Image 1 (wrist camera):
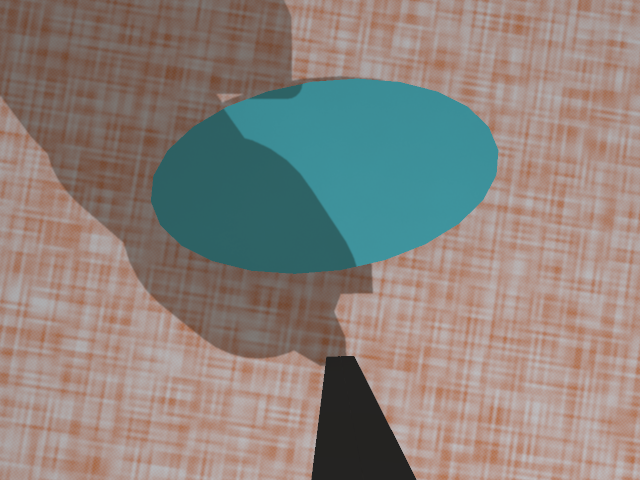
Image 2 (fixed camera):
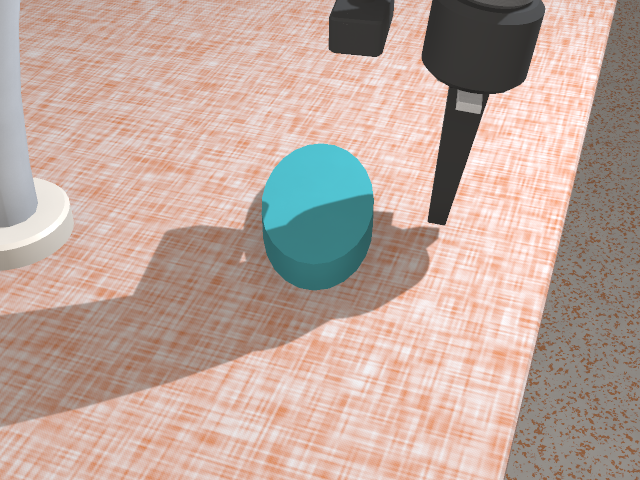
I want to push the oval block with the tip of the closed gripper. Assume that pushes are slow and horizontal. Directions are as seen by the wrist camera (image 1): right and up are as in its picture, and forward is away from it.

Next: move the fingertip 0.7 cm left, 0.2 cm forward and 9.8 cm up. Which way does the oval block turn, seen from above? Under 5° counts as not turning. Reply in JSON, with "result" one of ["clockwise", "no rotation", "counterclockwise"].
{"result": "no rotation"}

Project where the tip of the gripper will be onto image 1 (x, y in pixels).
[324, 155]

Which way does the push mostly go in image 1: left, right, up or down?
up

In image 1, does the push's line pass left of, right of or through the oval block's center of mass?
Through it
